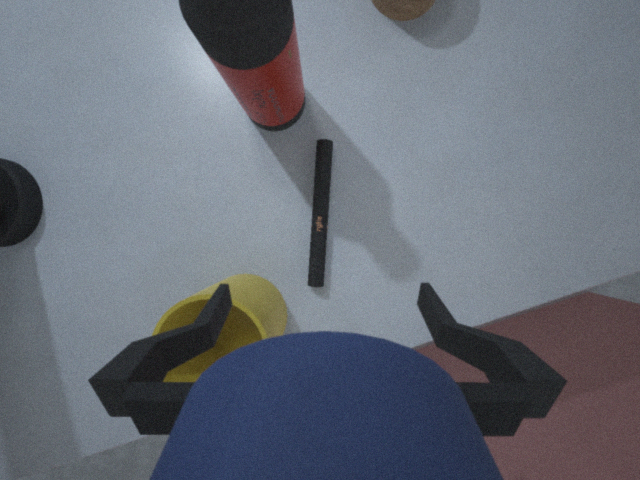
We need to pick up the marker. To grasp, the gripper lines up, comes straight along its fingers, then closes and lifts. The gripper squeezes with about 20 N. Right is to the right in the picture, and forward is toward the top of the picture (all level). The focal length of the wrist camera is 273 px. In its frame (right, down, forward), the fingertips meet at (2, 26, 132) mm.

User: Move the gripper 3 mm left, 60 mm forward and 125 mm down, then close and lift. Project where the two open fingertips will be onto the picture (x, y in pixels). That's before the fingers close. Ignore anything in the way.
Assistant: (272, 199) and (370, 198)

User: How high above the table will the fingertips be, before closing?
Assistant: 19 mm

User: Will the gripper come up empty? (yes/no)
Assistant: yes
